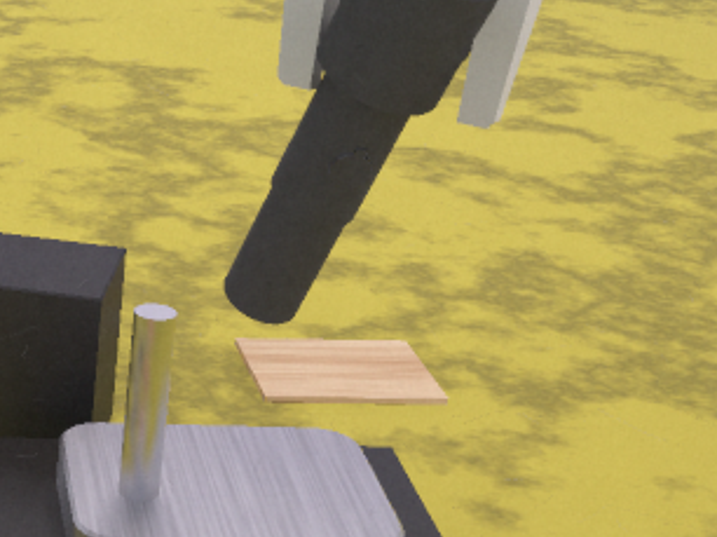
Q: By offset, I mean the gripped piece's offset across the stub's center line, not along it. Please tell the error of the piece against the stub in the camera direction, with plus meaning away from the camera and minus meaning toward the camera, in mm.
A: -15.7 mm

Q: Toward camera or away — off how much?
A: 15.7 mm toward the camera.

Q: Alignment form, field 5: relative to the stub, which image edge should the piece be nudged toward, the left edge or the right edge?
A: Left edge

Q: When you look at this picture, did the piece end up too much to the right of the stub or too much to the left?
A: right

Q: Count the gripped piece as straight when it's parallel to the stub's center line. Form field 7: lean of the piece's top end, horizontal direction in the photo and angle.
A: Right, 17°

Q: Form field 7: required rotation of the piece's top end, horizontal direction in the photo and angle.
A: Left, 17°

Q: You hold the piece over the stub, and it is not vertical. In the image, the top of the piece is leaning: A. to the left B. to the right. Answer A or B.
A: B

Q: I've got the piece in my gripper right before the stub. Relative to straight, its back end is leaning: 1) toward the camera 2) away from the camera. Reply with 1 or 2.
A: 1

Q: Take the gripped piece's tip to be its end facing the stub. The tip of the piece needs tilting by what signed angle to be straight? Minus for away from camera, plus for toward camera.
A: +17°
